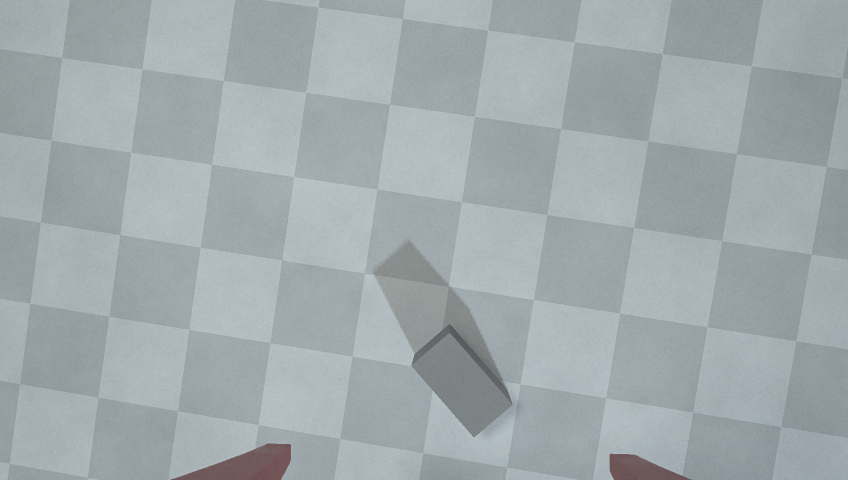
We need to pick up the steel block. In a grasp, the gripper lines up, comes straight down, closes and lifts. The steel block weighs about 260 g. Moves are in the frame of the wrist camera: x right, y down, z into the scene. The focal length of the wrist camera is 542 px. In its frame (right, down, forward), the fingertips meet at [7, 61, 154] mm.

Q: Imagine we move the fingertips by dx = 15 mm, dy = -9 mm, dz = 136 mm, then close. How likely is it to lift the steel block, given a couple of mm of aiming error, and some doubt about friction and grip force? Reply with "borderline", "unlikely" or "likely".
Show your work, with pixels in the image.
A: Open fingertips: [380, 336] and [549, 340]
Their height above the table: 15 mm
Way in: clear.
The fingers overlap it by 11 mm from their tips.
They meet a corner or a slope.
That's too steep for friction to hold.
Answer: unlikely

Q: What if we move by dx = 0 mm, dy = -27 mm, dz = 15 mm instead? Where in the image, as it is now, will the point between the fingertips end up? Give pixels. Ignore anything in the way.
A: [445, 351]
